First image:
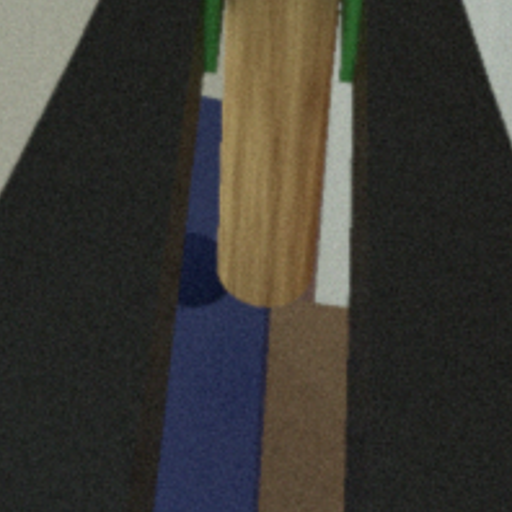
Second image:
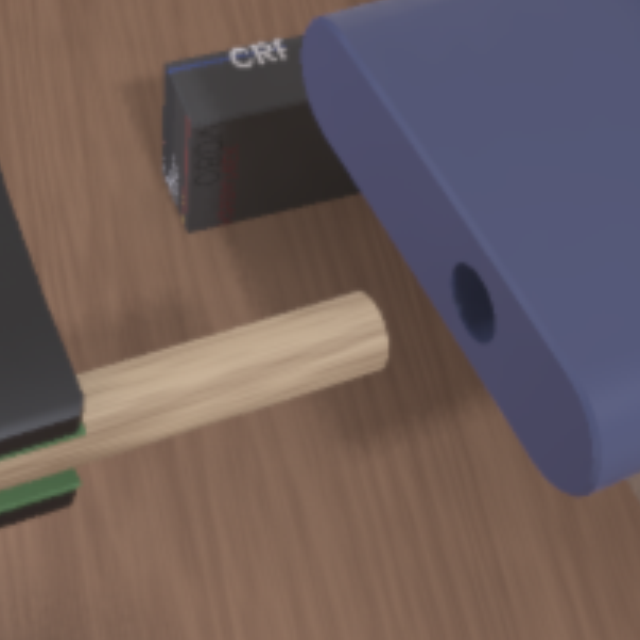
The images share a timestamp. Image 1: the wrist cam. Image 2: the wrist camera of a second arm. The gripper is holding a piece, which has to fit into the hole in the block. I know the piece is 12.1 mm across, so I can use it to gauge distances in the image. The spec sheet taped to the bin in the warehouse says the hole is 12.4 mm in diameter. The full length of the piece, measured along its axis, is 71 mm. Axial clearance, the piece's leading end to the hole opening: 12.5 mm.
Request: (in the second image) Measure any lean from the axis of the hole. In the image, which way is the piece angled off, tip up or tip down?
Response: Tip down
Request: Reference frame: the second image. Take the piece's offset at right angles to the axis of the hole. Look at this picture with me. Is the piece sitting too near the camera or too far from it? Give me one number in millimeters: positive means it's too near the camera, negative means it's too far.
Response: -11.6 mm
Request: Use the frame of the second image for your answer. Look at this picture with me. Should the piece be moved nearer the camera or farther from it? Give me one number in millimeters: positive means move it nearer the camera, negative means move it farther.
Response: +11.6 mm
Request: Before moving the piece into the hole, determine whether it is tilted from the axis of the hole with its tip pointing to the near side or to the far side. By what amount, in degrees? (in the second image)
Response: Far side, 5 degrees
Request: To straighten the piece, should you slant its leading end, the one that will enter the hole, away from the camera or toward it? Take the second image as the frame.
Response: toward
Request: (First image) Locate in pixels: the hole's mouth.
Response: (189, 269)
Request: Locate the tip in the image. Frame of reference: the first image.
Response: (265, 267)
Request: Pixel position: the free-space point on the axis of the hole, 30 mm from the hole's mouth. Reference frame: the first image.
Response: (212, 127)
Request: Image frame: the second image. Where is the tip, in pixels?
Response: (367, 330)
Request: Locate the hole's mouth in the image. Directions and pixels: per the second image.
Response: (472, 303)
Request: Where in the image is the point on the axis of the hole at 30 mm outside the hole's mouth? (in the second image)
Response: (287, 370)
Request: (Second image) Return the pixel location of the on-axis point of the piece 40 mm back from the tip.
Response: (120, 407)
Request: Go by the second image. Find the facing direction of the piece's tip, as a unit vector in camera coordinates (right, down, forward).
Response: [0.91, -0.26, 0.33]
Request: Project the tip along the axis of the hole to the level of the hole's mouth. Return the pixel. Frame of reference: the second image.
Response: (439, 305)
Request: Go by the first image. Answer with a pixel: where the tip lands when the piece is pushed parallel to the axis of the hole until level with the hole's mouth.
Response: (253, 321)
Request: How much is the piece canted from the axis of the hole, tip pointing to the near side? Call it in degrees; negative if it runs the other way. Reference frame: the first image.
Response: 0
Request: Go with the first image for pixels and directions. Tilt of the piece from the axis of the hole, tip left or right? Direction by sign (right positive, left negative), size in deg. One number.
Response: 5
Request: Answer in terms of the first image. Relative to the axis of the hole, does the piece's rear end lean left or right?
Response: Left
